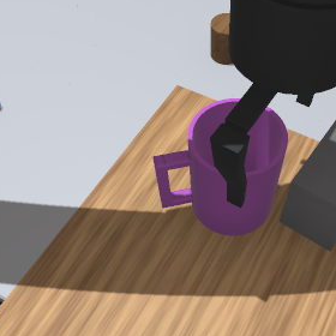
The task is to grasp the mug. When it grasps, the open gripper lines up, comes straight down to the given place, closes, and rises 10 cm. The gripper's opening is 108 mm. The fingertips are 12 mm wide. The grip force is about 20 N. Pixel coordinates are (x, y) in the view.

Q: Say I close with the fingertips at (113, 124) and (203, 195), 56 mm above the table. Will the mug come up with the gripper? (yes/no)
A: no
